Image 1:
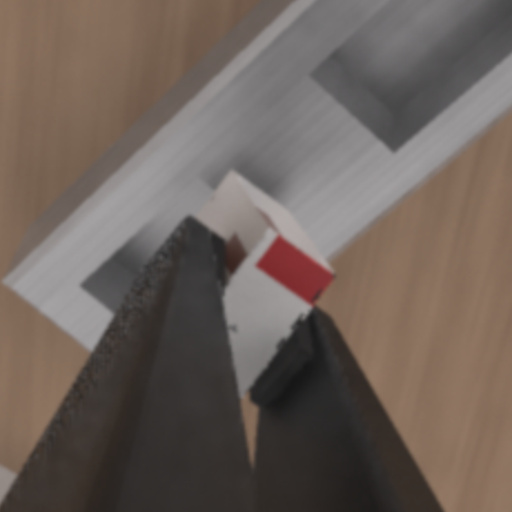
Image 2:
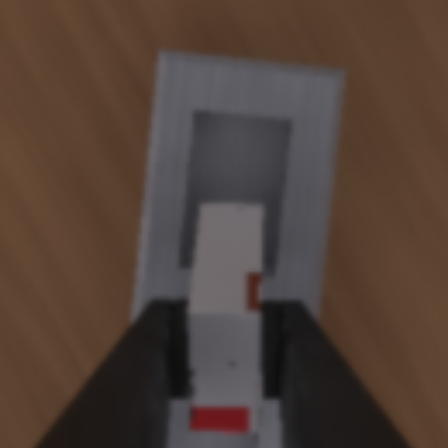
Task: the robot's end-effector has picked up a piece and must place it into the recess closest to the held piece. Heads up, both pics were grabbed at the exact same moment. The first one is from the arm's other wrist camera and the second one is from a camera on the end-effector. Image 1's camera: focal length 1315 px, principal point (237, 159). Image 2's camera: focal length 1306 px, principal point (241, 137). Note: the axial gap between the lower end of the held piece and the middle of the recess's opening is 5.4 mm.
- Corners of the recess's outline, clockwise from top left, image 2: (194, 109), (292, 119), (275, 277), (177, 267)
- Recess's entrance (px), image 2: (234, 193)
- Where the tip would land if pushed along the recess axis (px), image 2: (231, 252)
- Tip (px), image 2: (231, 258)
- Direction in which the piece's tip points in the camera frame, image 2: [0.03, -0.42, 0.91]
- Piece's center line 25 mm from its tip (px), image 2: (225, 357)
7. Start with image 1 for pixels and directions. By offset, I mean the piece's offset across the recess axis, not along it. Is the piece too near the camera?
Yes
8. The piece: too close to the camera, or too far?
Too close
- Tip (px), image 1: (215, 247)
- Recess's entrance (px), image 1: (178, 267)
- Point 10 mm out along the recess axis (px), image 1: (166, 311)
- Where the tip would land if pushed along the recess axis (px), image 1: (221, 224)
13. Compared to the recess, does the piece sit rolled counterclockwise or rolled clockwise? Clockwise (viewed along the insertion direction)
Counterclockwise
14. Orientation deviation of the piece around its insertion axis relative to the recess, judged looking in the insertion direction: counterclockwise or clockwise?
counterclockwise
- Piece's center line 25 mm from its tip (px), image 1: (245, 310)
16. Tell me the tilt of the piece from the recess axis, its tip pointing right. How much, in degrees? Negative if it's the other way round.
-10
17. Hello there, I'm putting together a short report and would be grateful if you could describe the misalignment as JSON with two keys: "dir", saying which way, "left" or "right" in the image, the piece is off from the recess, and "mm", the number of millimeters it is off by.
{"dir": "right", "mm": 3.9}
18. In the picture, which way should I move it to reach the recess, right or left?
left
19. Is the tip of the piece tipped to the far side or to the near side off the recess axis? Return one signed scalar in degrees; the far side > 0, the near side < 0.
19
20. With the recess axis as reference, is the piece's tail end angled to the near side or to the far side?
Near side
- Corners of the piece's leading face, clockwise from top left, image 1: (231, 169), (287, 209), (200, 323), (143, 285)
